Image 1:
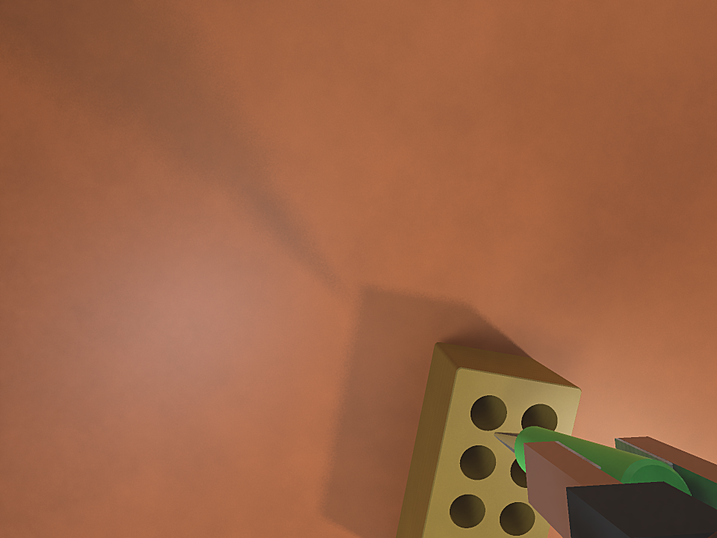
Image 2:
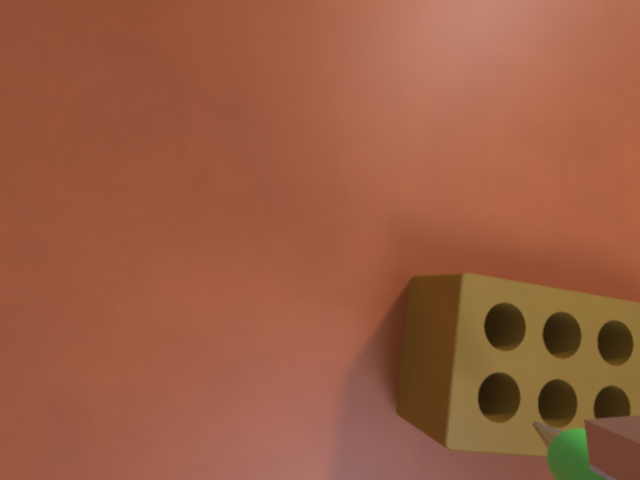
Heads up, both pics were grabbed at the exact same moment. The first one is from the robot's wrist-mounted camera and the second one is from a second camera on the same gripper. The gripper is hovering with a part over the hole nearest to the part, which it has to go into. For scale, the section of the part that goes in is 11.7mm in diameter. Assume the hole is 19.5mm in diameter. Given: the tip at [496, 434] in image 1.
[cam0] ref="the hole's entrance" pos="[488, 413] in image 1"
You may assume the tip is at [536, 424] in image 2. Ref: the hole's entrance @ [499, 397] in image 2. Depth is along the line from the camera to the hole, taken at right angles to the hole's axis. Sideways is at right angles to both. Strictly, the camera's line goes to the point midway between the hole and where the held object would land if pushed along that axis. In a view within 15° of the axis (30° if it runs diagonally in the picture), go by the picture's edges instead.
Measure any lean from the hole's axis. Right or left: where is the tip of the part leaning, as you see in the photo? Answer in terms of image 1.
left

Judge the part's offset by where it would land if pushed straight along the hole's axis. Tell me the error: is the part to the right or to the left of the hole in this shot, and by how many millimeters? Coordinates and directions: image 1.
To the left, 4 millimeters

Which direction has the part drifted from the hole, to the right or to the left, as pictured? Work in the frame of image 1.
It has drifted to the left.

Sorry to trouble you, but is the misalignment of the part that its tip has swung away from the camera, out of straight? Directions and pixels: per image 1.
Yes

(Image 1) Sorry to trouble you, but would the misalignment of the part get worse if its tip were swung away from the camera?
Yes
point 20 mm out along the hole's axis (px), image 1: [506, 435]
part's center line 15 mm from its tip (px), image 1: [512, 441]
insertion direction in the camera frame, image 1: [-0.02, -0.07, 1.00]
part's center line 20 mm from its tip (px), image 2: [559, 444]
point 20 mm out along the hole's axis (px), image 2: [535, 411]
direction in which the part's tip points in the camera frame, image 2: [0.12, 0.12, 0.99]
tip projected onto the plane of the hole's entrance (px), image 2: [500, 409]
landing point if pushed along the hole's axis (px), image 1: [479, 413]

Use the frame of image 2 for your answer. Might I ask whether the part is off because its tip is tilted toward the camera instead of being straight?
No

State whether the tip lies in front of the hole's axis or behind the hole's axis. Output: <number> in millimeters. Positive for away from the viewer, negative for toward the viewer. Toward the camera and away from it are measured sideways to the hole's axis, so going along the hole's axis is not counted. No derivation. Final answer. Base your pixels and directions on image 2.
2

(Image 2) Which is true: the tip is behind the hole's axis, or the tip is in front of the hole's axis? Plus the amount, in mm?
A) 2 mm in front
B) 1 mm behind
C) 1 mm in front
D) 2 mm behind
D
